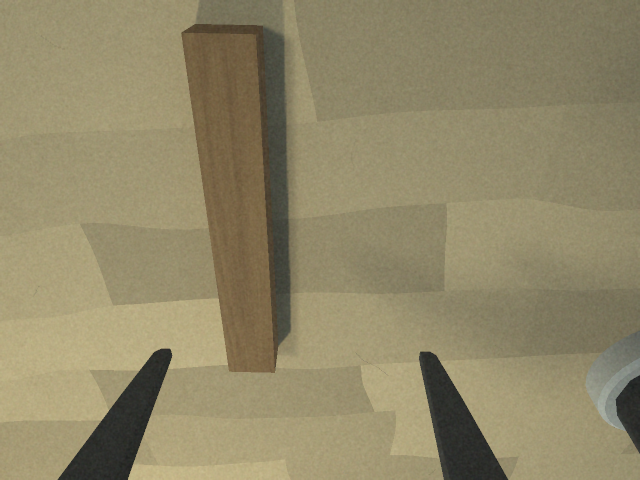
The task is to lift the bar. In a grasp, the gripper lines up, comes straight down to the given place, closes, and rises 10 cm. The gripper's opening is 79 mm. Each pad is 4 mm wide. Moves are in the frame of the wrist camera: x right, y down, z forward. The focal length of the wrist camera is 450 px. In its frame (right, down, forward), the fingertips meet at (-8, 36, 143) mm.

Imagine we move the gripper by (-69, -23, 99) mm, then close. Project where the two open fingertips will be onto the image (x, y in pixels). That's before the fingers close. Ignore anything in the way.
(103, 264) and (249, 265)

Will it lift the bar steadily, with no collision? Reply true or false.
false

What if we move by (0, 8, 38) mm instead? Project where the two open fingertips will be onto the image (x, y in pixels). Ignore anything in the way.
(202, 348) and (398, 350)
